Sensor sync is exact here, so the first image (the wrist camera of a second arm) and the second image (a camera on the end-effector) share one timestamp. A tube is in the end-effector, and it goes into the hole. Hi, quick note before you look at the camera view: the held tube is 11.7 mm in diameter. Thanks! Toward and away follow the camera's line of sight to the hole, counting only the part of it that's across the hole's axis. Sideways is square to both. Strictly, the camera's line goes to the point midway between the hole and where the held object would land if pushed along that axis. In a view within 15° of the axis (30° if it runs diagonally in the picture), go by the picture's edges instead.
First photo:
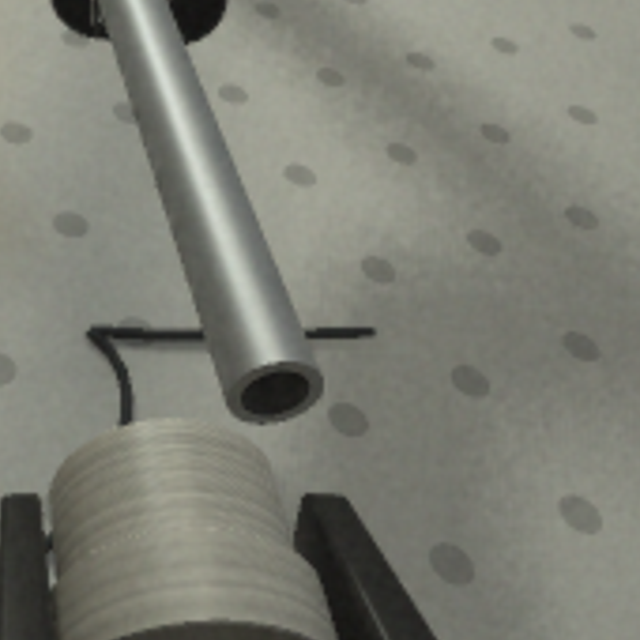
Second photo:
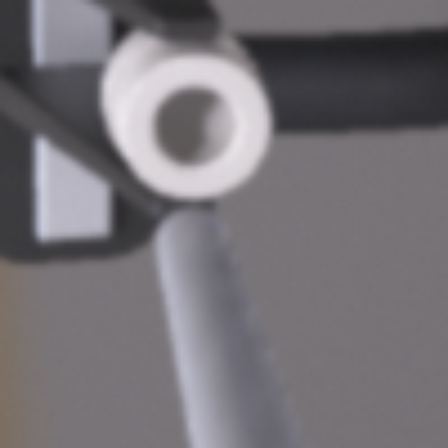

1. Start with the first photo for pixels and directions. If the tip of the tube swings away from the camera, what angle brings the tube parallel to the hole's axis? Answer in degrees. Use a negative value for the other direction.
-4.0
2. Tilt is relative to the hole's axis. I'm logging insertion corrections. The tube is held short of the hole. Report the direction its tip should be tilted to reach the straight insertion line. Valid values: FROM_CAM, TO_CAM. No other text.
TO_CAM
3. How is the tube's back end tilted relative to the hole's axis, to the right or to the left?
Left
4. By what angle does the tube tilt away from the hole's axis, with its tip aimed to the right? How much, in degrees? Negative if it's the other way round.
+2.8
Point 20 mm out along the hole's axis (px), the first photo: (136, 357)
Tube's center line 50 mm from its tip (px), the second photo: (227, 369)
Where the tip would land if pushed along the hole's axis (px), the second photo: (183, 215)
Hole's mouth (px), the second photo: (196, 128)
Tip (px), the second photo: (193, 243)
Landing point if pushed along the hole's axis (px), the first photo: (301, 479)
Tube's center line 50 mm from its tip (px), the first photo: (181, 137)
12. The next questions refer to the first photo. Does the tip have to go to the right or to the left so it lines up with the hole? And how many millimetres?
Left, 15.1 mm
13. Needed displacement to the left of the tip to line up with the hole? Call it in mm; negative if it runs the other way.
+15.1
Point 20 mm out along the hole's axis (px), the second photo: (214, 166)
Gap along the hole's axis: 12.4 mm
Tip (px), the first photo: (275, 393)
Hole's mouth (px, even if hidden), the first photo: (160, 490)
